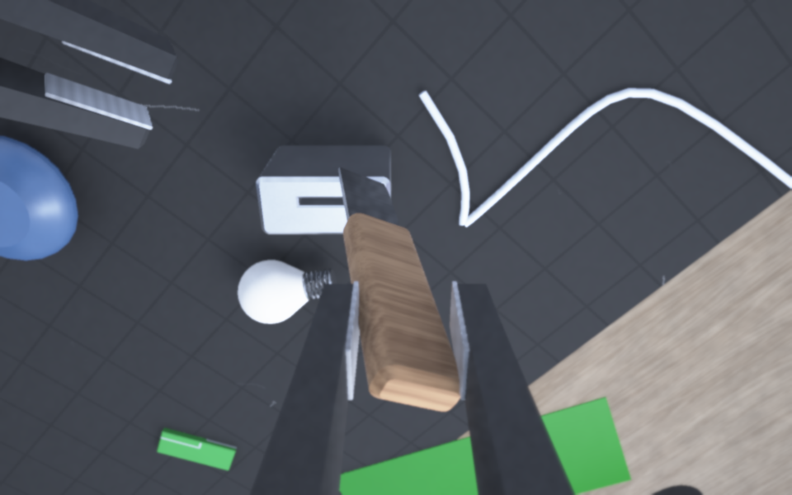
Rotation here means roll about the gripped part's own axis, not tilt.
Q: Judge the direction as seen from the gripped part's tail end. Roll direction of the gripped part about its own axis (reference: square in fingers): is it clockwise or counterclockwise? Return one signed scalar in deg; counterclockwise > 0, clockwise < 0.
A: -26

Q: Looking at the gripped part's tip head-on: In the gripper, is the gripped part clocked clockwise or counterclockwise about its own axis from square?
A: counterclockwise
